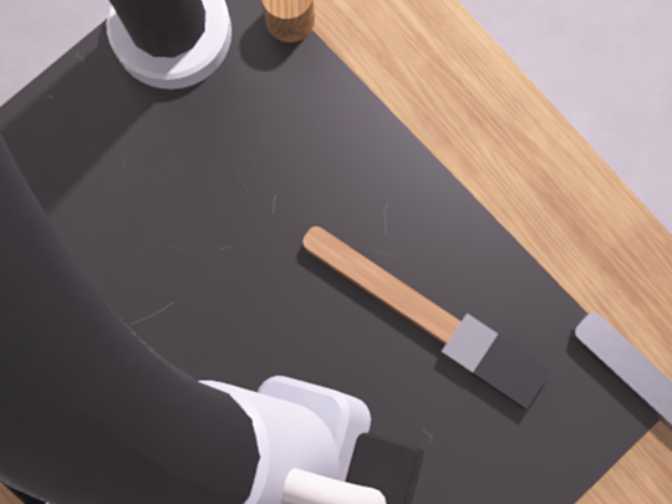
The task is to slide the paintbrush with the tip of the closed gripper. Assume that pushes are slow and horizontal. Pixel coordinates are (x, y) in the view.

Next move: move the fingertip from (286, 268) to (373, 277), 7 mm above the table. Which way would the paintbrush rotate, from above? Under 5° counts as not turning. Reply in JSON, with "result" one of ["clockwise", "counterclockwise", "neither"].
{"result": "clockwise"}
